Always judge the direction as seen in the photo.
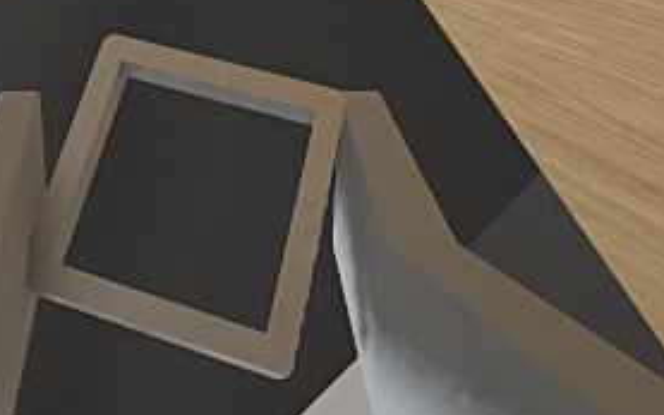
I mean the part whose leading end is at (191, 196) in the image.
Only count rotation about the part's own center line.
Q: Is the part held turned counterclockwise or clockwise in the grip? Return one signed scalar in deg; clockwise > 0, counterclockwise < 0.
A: 17.3

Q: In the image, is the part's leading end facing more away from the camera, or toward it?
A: Away

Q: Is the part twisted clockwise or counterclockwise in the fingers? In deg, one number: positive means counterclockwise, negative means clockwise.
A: -17.3
